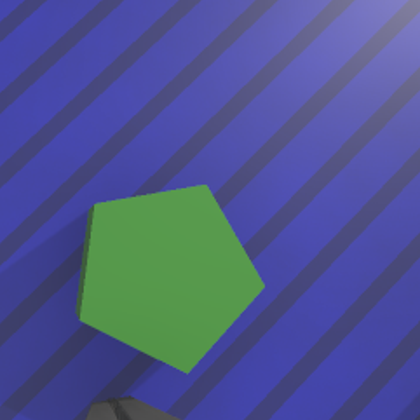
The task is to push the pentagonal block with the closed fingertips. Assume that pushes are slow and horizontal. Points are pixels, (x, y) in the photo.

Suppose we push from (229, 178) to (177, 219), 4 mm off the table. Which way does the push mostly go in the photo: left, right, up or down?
left

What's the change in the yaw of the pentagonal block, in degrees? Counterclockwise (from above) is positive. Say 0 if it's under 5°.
12
